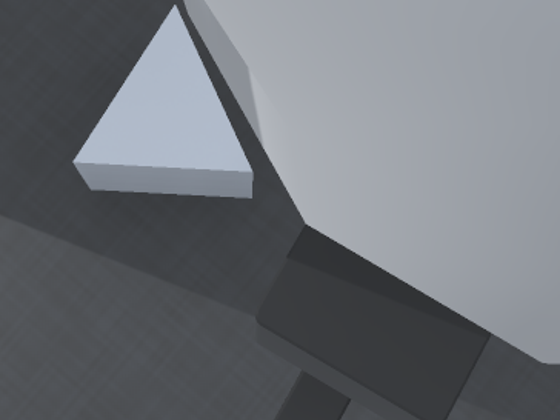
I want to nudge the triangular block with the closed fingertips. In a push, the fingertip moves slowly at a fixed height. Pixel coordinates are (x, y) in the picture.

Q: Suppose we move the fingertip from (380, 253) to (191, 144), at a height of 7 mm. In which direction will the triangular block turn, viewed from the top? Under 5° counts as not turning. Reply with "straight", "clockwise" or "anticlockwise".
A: clockwise
